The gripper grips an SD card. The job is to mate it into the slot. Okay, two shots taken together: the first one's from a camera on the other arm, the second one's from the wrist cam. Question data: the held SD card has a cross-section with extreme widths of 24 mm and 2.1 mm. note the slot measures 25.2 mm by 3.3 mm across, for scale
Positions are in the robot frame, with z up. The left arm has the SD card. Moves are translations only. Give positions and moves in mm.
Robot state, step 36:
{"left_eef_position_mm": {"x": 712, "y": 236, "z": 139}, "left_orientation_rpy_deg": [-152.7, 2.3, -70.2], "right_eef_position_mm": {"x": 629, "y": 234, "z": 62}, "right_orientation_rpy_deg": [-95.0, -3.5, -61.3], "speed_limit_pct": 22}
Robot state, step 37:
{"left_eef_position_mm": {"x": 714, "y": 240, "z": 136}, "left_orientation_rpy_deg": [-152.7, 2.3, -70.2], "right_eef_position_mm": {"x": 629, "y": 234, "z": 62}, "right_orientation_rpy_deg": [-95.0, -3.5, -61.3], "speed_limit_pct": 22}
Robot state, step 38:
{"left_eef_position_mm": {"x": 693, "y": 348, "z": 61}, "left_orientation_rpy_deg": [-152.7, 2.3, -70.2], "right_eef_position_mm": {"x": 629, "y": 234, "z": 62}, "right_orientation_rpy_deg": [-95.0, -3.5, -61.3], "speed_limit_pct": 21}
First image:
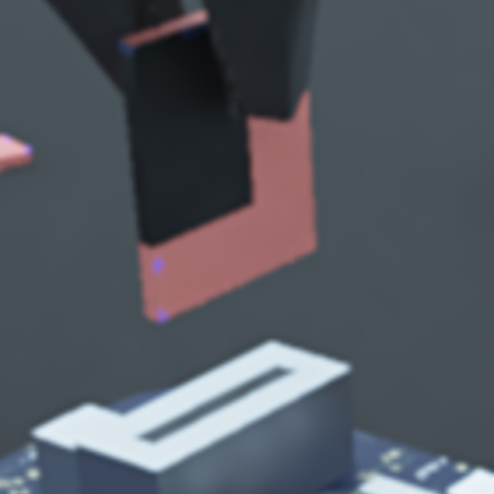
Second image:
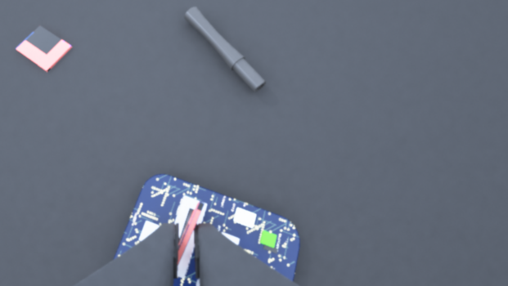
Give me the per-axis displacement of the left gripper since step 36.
{"x": -19, "y": 112, "z": -78}
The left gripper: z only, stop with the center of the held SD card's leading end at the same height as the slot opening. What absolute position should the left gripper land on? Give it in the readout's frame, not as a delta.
{"x": 693, "y": 348, "z": 46}
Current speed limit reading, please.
21%
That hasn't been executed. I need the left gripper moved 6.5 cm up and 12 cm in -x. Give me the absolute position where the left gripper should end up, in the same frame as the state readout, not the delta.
{"x": 573, "y": 348, "z": 126}
